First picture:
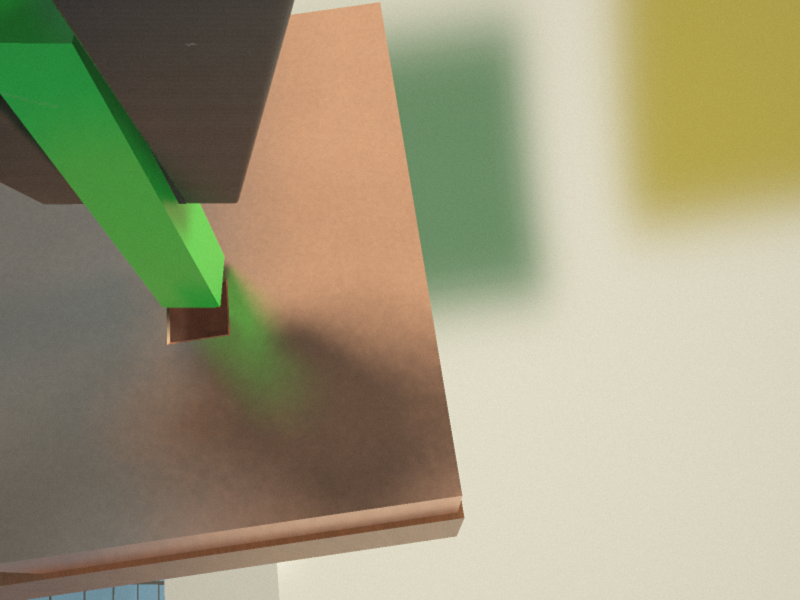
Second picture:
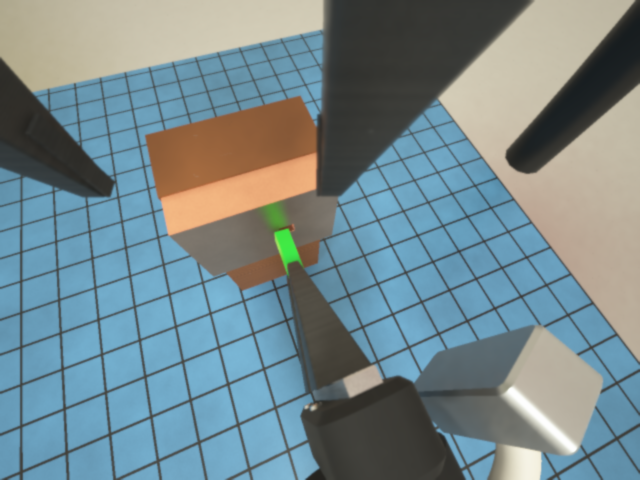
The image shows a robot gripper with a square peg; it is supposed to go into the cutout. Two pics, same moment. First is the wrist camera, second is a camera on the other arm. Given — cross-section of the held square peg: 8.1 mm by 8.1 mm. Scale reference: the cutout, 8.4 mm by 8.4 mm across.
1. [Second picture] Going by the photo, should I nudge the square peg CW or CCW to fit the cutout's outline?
Nudge it 7° CCW.

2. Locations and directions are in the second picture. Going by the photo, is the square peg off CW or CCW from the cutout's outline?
It's off 7° CW.

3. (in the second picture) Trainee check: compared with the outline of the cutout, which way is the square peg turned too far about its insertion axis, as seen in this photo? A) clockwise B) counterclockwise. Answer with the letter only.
A

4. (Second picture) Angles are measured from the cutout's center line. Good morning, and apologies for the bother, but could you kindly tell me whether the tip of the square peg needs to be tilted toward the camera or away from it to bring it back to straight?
Toward

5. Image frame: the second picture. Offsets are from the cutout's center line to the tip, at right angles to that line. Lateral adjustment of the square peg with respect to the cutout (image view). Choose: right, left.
Right
